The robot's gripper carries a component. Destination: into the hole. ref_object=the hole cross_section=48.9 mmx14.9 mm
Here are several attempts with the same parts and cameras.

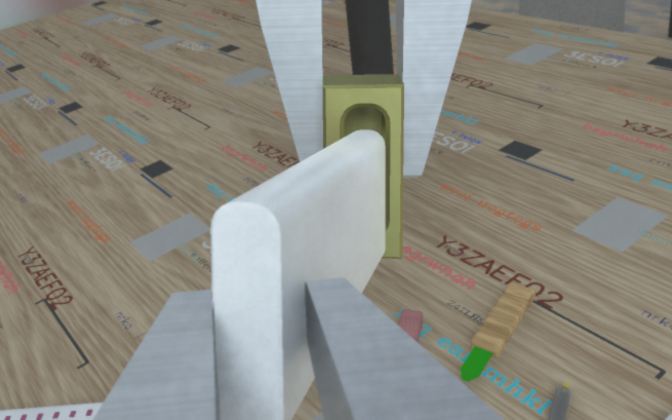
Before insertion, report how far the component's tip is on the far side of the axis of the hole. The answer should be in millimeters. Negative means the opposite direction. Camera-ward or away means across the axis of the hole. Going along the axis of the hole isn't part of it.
+7
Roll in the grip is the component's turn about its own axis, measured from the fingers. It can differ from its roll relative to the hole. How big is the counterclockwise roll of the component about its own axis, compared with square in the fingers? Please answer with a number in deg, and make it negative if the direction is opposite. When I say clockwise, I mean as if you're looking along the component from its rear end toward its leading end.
-3
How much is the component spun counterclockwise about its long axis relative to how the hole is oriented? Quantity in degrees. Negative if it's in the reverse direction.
+1
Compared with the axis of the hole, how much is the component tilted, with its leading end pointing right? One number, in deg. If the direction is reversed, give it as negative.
+12
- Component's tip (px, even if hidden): (366, 195)
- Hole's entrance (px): (365, 172)
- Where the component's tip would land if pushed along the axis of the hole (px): (365, 190)

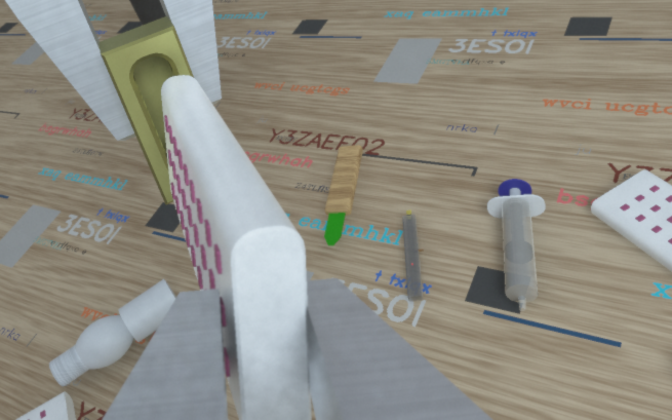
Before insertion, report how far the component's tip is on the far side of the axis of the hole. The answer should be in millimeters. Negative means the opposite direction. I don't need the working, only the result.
+3
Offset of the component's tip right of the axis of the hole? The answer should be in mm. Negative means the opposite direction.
+1
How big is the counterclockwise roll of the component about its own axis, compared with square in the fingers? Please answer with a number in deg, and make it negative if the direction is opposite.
0
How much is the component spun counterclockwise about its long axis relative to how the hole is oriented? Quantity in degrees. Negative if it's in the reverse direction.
-16
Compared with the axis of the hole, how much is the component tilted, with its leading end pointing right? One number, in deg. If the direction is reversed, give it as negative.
0
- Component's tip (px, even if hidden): (184, 139)
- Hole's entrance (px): (170, 117)
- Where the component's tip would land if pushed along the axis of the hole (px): (177, 122)

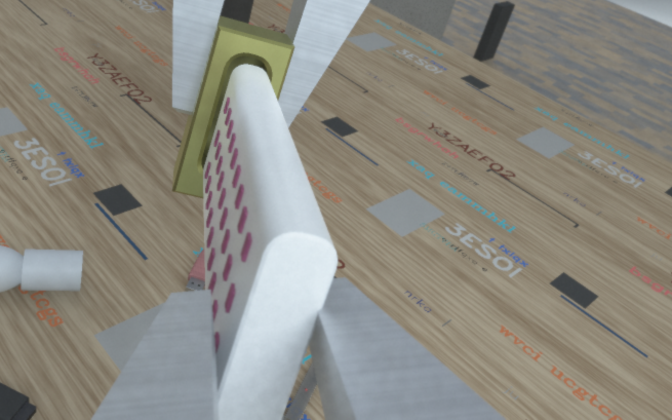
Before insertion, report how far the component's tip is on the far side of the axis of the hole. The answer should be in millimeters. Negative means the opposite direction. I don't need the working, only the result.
0
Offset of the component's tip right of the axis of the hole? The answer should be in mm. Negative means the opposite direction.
0
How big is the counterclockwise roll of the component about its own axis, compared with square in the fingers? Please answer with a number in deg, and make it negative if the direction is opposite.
-19
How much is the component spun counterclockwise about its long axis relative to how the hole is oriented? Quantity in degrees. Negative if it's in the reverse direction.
0
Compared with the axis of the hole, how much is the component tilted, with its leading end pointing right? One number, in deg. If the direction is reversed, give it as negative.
0
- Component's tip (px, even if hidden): (235, 127)
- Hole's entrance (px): (234, 120)
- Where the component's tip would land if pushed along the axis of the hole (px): (234, 120)

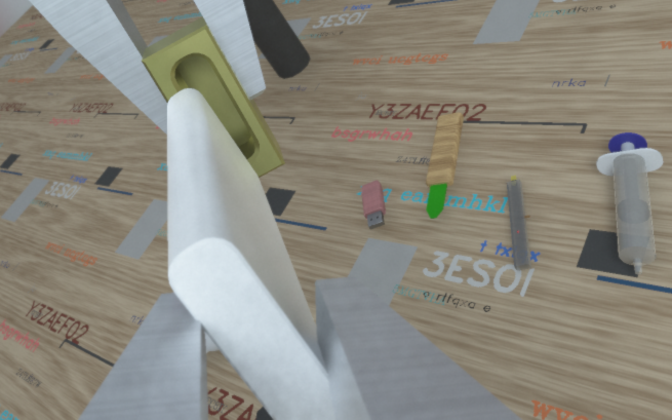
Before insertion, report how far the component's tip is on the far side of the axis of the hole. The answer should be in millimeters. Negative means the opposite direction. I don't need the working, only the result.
+4
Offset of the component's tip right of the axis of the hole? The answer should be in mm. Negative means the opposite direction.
-2
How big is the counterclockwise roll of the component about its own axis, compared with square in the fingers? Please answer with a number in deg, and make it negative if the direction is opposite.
+29
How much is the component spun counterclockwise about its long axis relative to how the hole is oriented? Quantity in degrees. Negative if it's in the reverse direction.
+4
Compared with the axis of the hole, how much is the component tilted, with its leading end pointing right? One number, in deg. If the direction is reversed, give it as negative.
-3
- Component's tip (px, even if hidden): (214, 145)
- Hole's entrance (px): (216, 112)
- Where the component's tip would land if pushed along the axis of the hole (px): (212, 122)

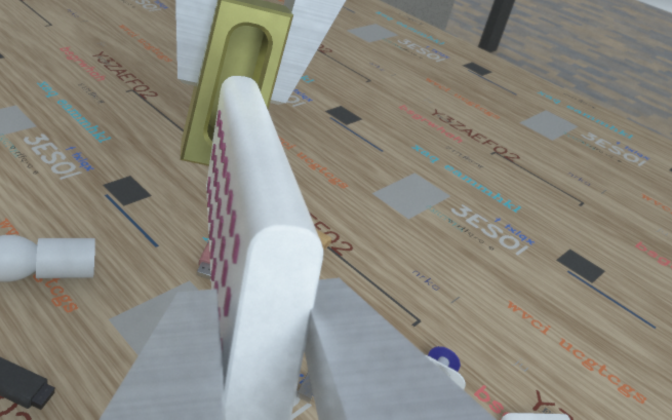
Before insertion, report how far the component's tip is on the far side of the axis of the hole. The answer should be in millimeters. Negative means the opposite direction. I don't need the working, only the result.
+13
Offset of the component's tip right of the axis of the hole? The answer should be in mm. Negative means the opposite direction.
-6
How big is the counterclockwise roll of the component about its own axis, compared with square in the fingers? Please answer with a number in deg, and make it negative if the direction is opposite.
-12
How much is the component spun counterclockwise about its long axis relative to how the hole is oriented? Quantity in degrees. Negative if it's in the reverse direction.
+5
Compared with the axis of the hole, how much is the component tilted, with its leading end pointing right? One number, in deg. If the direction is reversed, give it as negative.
-1
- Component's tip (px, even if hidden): (232, 139)
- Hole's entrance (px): (237, 88)
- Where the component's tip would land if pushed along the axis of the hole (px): (229, 122)

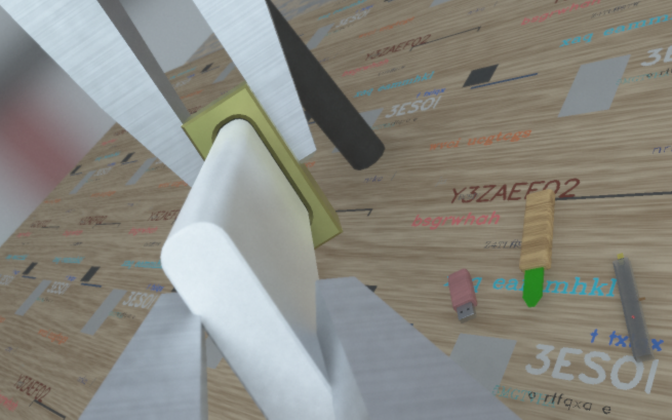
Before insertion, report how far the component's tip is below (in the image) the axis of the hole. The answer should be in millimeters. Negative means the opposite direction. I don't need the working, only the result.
0
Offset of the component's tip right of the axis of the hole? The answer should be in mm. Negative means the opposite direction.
0
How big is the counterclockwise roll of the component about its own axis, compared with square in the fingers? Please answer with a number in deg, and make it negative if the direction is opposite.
+29
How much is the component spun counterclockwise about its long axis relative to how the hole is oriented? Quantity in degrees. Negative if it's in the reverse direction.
0
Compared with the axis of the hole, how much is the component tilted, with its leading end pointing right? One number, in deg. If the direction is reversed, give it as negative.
0
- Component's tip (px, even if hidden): (263, 177)
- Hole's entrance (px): (262, 177)
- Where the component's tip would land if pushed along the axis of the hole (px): (263, 176)

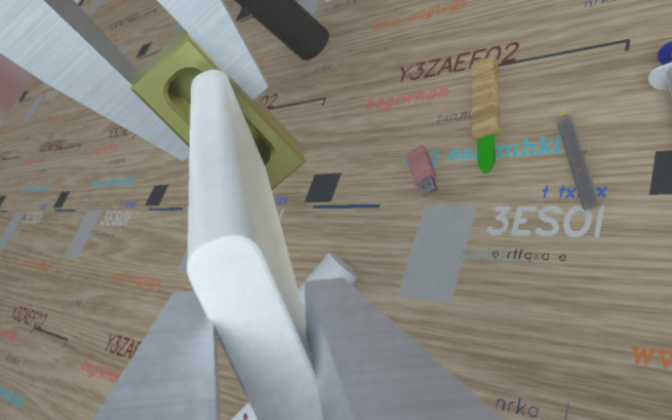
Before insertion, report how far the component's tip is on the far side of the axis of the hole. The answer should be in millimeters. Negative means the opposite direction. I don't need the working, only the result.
0
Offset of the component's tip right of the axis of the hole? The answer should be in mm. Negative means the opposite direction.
+3
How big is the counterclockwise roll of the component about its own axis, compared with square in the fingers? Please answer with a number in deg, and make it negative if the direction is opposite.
+18
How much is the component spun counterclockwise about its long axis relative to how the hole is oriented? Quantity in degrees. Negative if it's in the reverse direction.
-20
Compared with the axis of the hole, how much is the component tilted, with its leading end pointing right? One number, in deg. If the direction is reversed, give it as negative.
0
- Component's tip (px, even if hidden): (229, 131)
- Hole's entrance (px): (220, 124)
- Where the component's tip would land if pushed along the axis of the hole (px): (228, 123)

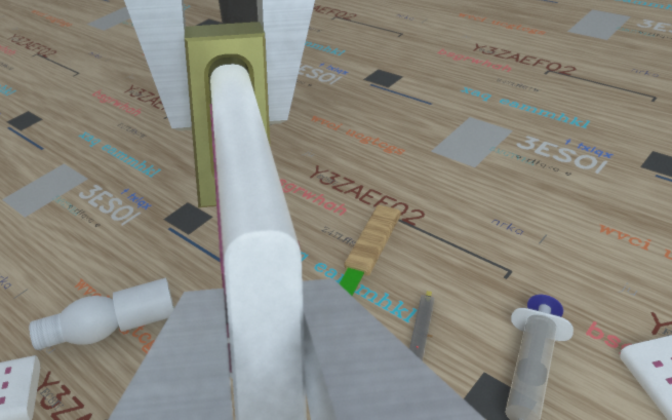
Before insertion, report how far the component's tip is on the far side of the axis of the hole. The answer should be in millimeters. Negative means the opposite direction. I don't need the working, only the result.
0
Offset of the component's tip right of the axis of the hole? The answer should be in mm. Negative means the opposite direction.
0
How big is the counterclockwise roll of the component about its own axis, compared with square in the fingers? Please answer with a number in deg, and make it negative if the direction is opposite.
0
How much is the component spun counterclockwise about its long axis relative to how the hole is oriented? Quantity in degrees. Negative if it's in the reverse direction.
0
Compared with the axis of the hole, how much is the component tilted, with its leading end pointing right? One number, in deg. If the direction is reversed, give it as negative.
0
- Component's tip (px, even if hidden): (233, 128)
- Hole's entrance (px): (232, 122)
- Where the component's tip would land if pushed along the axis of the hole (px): (232, 122)
